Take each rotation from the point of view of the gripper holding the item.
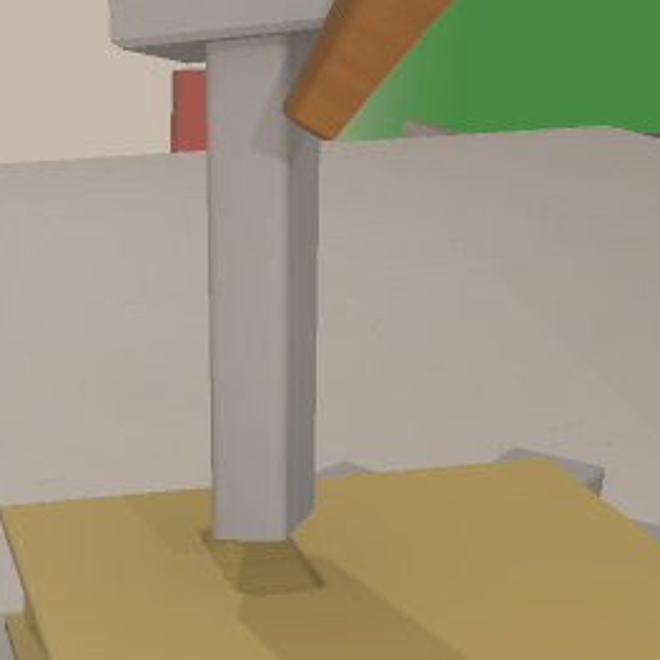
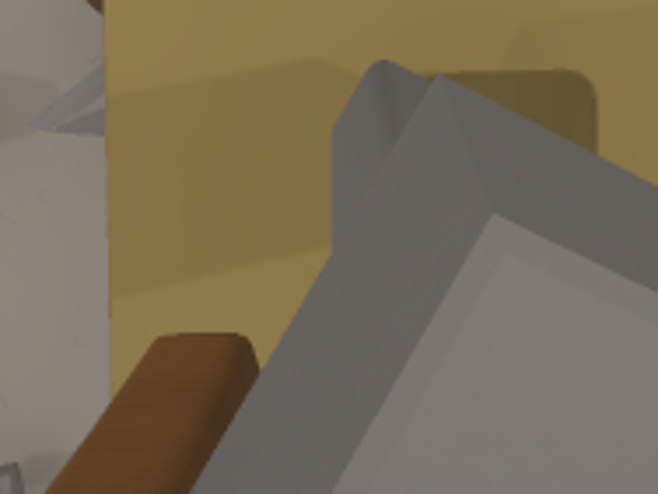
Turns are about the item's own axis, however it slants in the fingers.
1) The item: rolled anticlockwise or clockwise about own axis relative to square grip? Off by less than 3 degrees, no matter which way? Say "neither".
Clockwise
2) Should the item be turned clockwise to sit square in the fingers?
No
